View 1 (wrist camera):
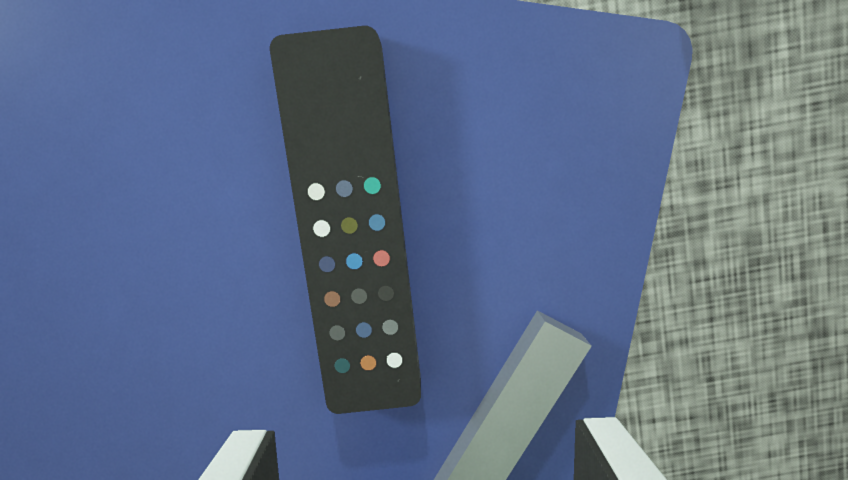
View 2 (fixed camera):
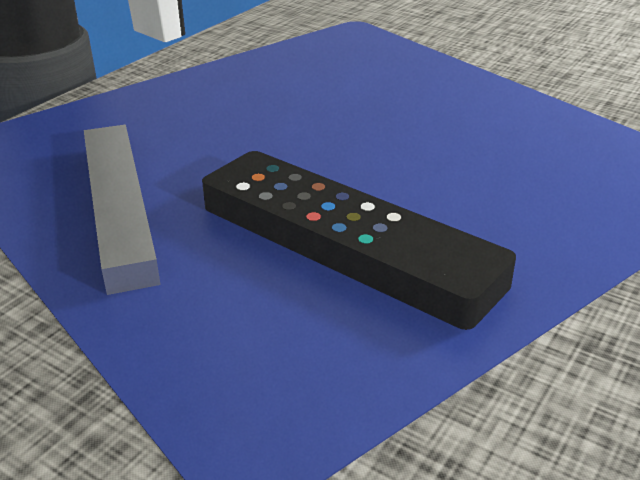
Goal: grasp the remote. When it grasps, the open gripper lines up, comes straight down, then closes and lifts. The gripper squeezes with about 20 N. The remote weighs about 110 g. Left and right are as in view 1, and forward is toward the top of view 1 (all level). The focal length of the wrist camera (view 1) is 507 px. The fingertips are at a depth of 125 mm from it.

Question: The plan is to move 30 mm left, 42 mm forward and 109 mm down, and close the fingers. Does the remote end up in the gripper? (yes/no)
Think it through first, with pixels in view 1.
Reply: Open fingertips: [271, 224] and [437, 218]
Their height above the table: 13 mm
Way in: clear.
The fingers overlap it by 5 mm from their tips.
Width at the pads: 45 mm
Once gripped, the pads press on it head-on.
Weight: about 110 g
Center of mass: [353, 230], 5 mm horizontally from the middle of where it's gripped
The pads can hold that.
Answer: yes

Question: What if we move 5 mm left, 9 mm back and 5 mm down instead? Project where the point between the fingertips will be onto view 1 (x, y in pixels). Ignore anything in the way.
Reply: [407, 479]
